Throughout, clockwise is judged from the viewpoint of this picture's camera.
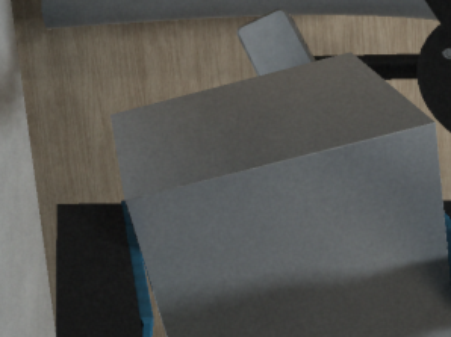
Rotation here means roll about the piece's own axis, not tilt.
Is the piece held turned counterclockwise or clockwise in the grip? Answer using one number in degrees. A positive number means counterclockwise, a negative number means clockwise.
17

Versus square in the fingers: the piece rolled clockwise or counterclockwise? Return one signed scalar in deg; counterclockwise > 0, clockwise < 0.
17
